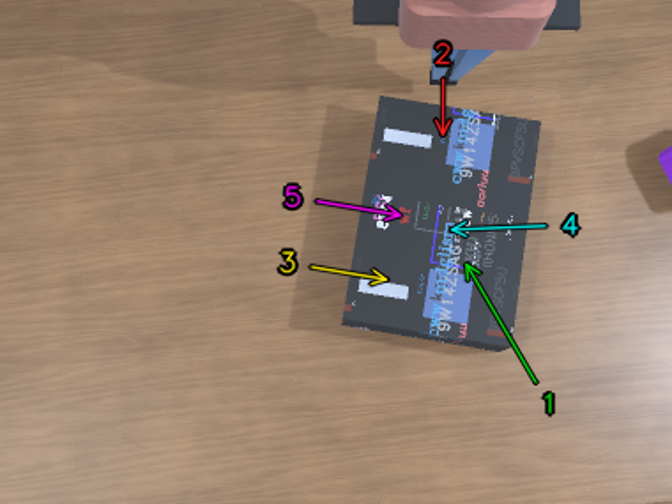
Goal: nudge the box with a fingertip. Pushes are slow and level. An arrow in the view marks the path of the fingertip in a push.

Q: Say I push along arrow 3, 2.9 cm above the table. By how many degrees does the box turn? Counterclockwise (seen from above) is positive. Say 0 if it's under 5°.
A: 16
